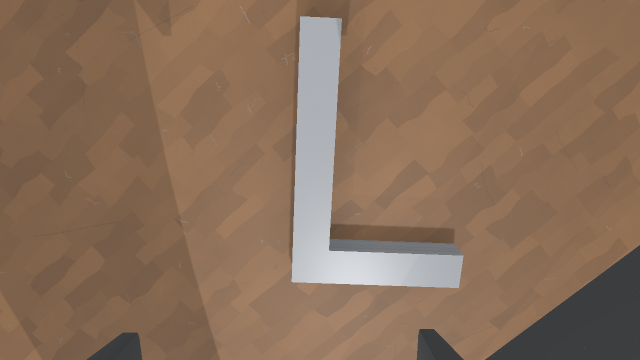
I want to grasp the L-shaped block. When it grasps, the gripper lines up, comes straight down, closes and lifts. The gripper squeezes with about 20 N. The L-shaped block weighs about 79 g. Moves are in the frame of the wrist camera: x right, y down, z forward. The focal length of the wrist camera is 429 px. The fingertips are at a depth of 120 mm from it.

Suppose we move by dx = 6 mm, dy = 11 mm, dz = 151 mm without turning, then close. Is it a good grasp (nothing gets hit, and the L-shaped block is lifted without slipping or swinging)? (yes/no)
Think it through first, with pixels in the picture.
Open fingertips: (251, 275) and (372, 274)
Their height above the table: 4 mm
Way in: a finger hits the L-shaped block at (381, 274).
Answer: no

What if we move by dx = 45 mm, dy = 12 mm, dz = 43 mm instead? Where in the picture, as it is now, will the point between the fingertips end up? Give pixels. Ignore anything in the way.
(408, 342)
